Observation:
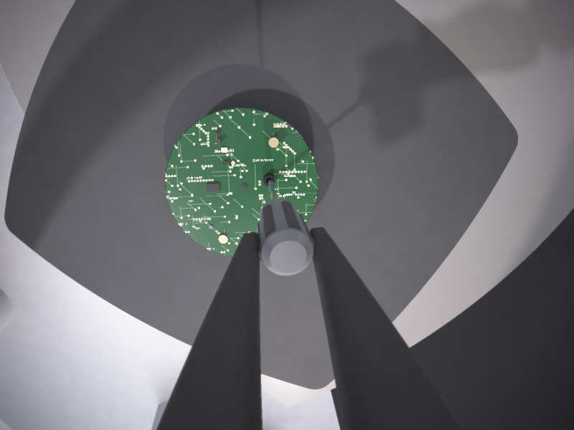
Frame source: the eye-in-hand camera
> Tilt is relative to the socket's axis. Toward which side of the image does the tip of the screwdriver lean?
Left
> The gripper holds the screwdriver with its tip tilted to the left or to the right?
The tip is tilted to the left.
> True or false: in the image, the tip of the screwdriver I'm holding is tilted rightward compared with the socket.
False
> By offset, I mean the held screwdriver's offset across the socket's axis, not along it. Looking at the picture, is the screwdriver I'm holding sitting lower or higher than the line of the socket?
lower
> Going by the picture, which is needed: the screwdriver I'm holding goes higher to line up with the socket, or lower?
higher
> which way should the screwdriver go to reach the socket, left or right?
left
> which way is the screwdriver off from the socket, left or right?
right
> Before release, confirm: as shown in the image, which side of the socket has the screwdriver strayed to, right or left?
Right
